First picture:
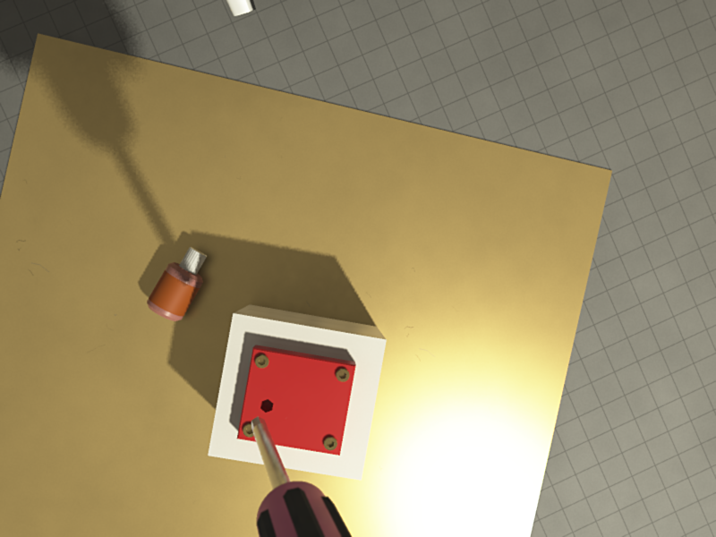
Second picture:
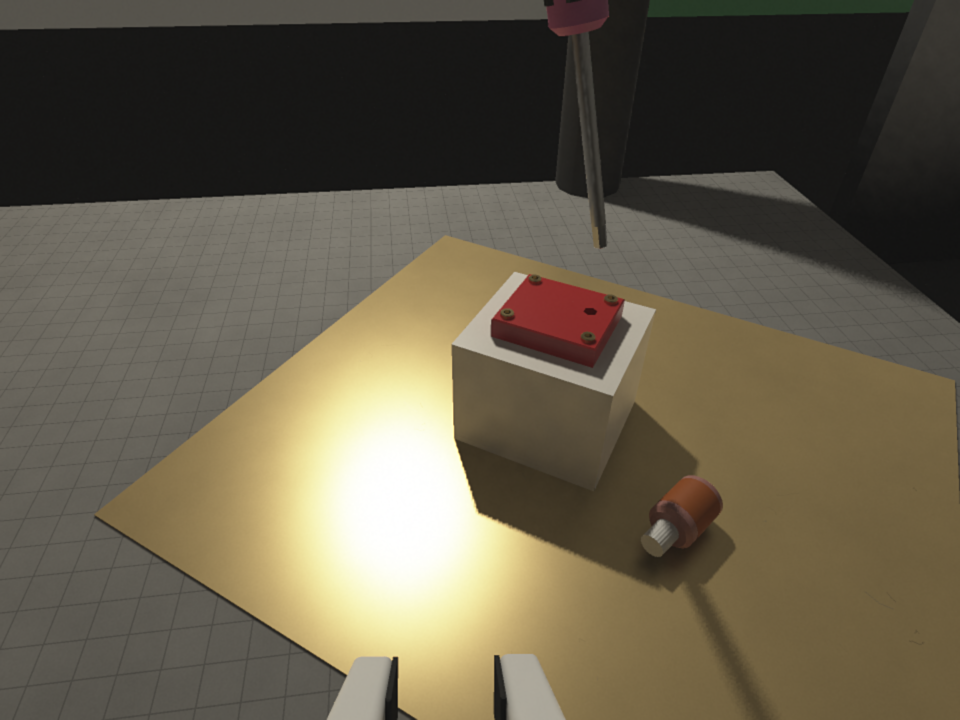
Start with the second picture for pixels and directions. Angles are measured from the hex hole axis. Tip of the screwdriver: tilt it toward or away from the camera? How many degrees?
Away, 4°
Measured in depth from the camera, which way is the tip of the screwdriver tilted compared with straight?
Toward the camera
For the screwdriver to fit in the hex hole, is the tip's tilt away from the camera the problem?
No
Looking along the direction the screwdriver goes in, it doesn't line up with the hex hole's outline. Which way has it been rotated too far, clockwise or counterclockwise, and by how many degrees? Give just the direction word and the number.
counterclockwise 10
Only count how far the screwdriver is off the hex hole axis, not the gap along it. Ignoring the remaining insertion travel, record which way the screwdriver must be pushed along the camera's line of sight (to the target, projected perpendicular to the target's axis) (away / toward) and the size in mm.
Away, 1 mm
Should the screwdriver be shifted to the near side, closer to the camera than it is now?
No
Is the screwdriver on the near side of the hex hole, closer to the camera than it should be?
Yes
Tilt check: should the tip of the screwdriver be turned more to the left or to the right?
left
